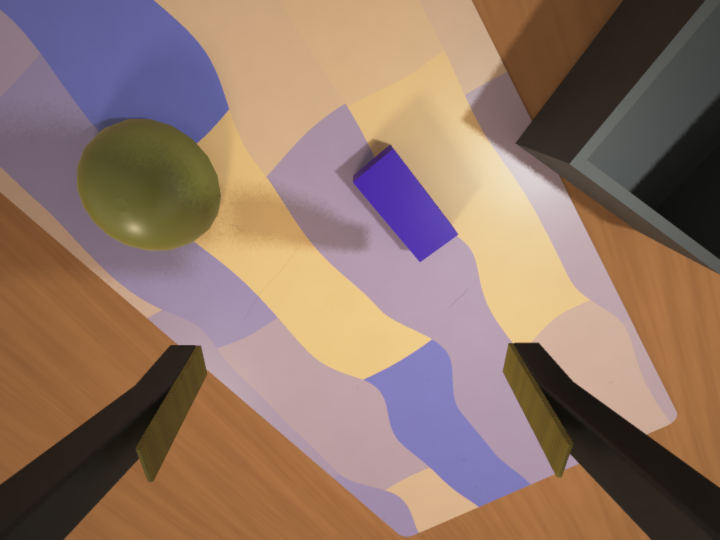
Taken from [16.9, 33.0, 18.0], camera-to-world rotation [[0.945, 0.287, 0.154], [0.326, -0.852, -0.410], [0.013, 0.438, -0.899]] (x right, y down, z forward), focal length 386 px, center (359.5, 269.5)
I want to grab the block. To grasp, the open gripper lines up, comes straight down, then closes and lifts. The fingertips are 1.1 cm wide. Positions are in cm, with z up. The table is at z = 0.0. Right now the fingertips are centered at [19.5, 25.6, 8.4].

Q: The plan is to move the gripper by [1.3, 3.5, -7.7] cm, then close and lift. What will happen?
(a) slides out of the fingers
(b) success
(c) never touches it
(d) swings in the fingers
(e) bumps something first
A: b

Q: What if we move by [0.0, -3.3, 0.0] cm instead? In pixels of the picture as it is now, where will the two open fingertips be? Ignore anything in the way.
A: [189, 430] and [460, 428]

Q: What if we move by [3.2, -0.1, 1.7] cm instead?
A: [295, 428] and [622, 425]

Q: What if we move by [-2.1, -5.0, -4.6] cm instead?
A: [175, 366] and [378, 364]

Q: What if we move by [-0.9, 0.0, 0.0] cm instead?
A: [176, 352] and [480, 350]
